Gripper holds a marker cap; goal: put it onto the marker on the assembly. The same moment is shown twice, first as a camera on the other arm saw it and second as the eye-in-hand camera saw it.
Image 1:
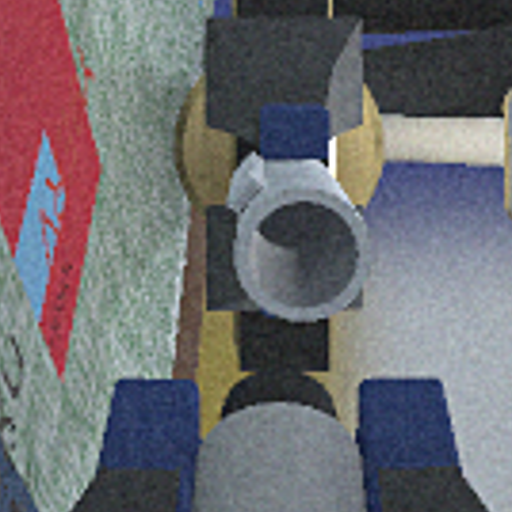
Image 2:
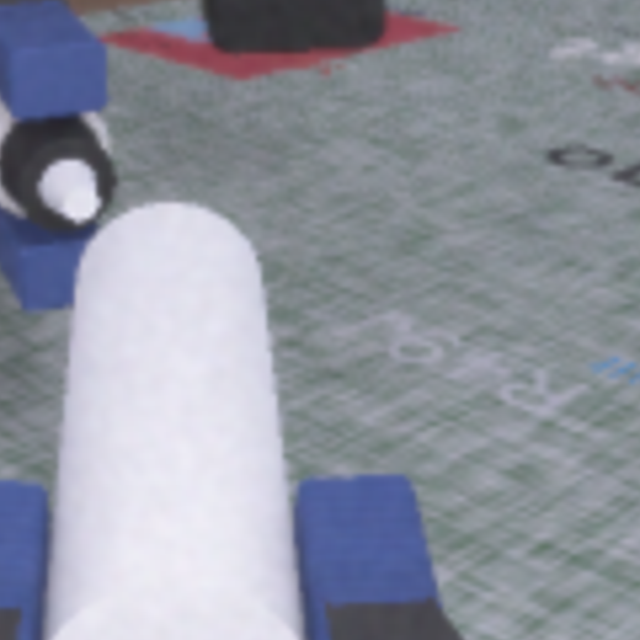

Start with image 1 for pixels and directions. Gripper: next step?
Swing the marker cap's tail end 18.3° toward the camera, pivoting on its leading end. Move the marker cap 3.2 mm left. Then guide it straight on.
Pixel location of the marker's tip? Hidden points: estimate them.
[278, 384]
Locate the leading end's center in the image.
[303, 255]
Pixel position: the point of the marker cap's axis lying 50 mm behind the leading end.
[292, 207]
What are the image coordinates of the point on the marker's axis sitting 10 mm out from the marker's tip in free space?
[278, 335]
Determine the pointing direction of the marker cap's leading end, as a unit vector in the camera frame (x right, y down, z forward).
[0.01, -0.05, -1.00]
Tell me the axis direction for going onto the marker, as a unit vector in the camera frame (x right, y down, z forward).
[0.00, 0.26, -0.96]
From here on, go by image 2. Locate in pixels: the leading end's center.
[168, 285]
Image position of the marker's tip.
[81, 204]
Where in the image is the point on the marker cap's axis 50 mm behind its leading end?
[173, 619]
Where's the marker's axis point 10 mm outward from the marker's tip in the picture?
[107, 239]
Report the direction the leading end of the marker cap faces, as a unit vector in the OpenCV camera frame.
[0.01, -0.31, 0.95]
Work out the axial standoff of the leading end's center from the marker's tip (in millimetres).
28.7 mm
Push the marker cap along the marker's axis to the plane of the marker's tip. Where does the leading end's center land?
[84, 176]
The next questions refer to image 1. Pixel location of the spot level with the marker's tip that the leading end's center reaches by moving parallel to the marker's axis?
[309, 380]
